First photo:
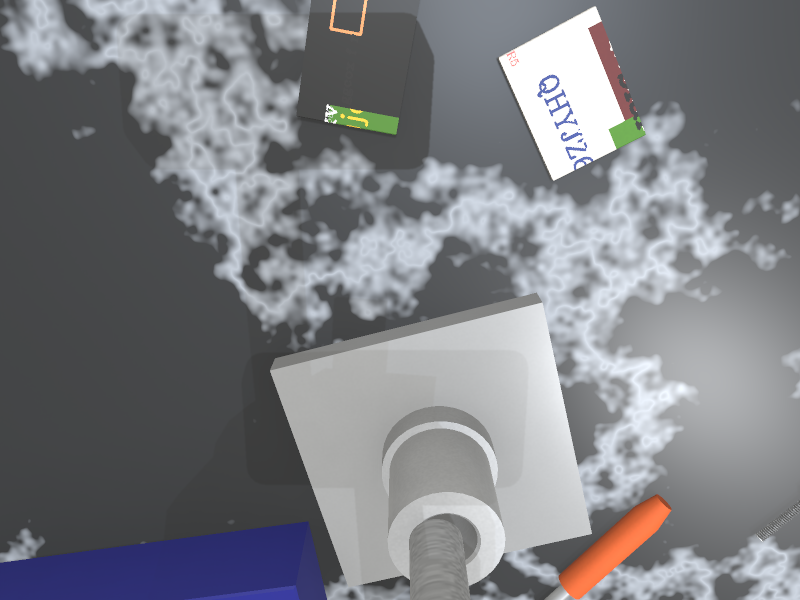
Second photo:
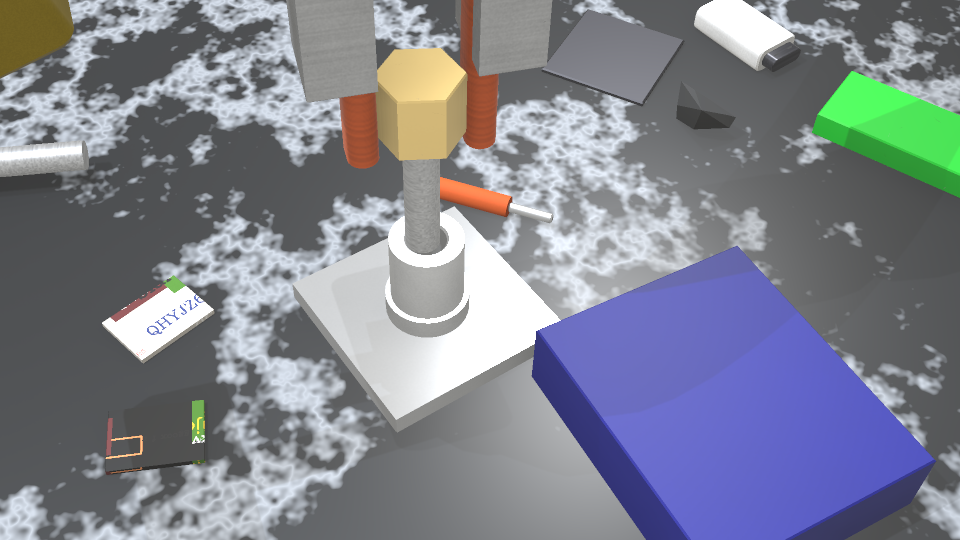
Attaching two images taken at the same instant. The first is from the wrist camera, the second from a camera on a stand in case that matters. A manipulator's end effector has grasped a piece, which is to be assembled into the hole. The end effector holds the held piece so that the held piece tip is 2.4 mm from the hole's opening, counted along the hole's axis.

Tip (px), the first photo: (435, 541)
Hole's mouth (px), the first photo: (446, 542)
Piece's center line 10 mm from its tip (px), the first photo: (438, 573)
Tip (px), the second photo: (422, 240)
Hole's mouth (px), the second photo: (426, 238)
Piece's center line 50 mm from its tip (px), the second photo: (420, 128)
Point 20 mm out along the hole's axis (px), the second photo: (425, 196)
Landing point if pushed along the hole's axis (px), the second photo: (422, 245)
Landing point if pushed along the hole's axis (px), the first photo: (435, 534)

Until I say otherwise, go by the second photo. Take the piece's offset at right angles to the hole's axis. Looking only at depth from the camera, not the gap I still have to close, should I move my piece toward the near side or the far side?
Toward the far side.

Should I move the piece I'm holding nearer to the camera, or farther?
I should move it farther.

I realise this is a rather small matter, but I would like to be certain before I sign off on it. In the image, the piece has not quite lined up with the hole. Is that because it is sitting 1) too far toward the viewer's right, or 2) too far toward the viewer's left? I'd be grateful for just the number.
2

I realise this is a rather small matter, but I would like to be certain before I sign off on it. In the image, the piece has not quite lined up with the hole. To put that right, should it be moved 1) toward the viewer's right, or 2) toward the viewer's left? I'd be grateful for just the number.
1
